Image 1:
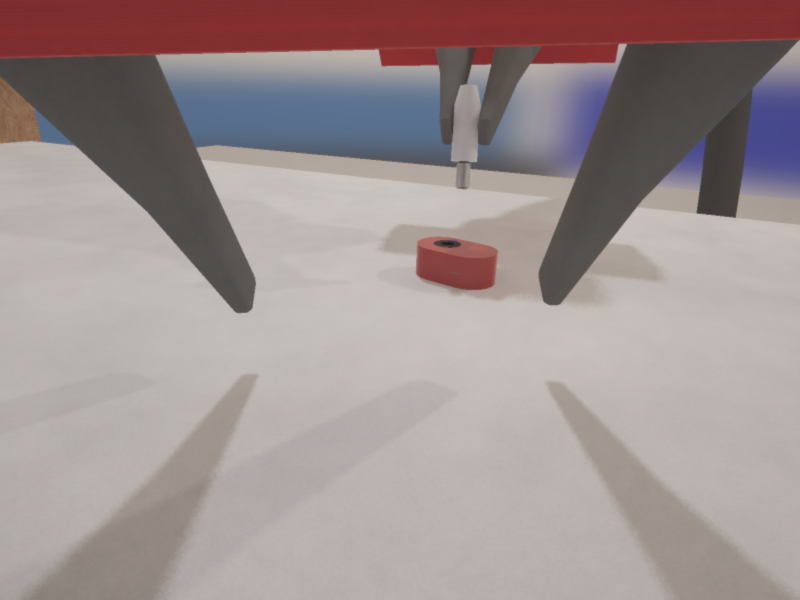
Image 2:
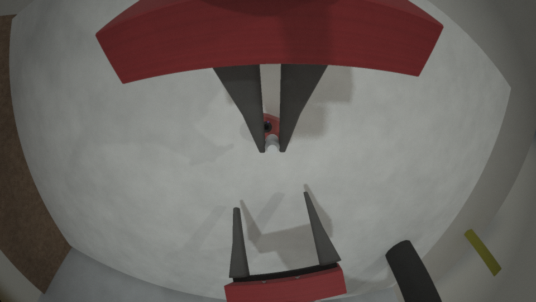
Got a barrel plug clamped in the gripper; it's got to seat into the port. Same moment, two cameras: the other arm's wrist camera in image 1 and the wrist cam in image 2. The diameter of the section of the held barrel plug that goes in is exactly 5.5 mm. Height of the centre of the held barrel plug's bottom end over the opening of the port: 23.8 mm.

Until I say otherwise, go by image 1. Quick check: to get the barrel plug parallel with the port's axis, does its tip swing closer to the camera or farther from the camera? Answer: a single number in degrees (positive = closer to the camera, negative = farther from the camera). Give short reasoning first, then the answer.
If it were straight, the barrel plug would be seen about 80° from end-on
It's seen about 91° from end-on
Its tail end leans 91 - 80 = 11° farther from the camera, so its tip points closer to the camera
Answer: -11
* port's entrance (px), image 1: (447, 243)
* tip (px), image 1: (462, 189)
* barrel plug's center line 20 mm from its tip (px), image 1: (465, 138)
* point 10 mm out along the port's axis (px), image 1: (448, 220)
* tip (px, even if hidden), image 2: (272, 137)
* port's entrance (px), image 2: (266, 127)
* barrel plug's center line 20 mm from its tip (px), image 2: (272, 142)
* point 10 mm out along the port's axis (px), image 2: (266, 130)
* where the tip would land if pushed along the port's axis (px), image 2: (271, 128)
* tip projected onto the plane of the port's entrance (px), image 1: (458, 245)
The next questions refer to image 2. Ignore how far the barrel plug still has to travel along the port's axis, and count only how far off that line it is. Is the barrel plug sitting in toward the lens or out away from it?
out
